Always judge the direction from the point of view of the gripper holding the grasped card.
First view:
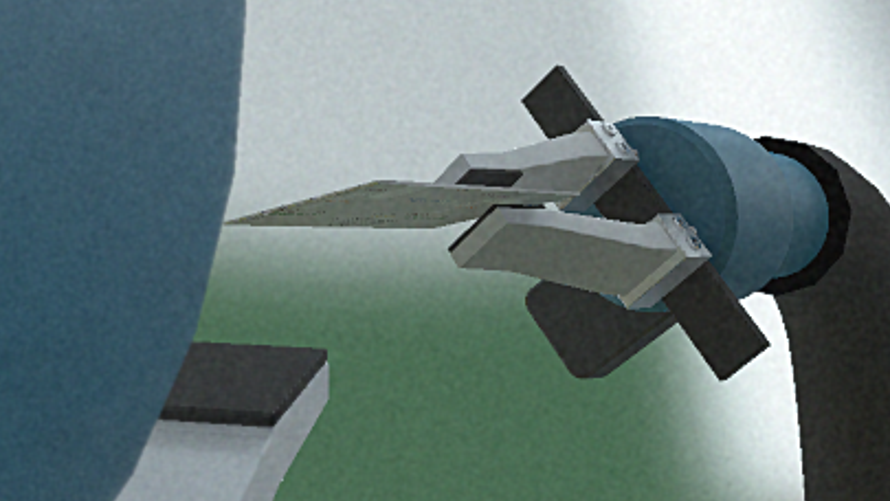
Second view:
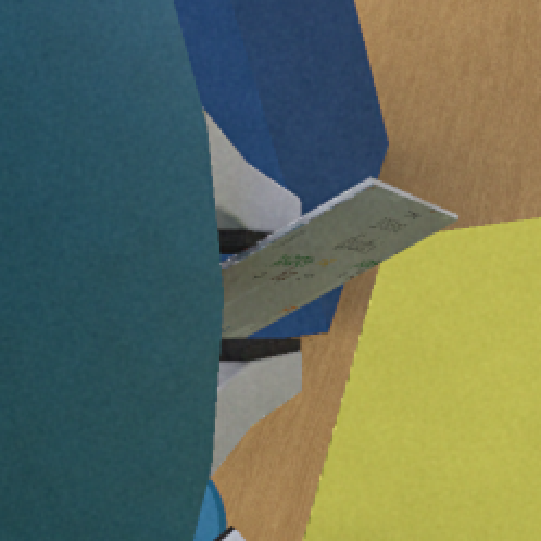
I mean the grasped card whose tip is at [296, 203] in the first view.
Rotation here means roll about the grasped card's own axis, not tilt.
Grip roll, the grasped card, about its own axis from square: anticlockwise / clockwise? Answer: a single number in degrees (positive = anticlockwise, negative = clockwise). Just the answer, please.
27.7
